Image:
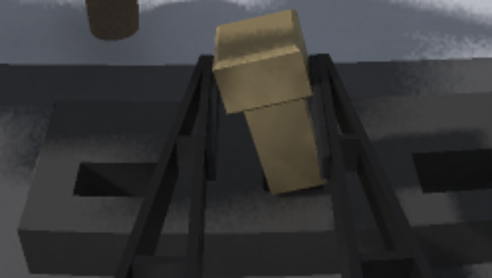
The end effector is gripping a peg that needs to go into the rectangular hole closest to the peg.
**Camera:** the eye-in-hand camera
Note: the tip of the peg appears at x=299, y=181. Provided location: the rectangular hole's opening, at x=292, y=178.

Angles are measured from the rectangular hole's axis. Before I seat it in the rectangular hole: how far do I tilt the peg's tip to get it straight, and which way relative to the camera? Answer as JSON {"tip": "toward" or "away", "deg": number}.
{"tip": "away", "deg": 2}
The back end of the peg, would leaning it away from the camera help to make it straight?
No
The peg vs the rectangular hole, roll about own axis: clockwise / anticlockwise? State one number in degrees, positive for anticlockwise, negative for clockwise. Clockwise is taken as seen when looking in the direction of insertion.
-1
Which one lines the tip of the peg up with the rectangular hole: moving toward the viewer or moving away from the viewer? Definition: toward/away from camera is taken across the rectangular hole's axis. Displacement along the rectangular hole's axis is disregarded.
away
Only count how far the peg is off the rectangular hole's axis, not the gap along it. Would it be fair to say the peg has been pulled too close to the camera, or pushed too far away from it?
pulled
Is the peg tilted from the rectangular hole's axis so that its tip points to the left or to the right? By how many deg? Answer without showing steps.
right, 14°
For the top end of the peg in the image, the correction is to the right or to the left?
right
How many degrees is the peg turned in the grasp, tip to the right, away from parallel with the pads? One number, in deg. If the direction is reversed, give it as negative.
14
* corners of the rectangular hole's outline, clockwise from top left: x=262, y=166, x=320, y=165, x=323, y=189, x=263, y=191
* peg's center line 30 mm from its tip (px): x=266, y=73
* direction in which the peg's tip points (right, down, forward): [0.23, 0.90, 0.37]
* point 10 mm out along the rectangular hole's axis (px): x=293, y=145
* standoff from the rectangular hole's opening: 1.6 mm
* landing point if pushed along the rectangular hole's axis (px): x=298, y=187
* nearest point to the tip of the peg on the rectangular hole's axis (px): x=292, y=173
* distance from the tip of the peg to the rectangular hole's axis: 3.4 mm
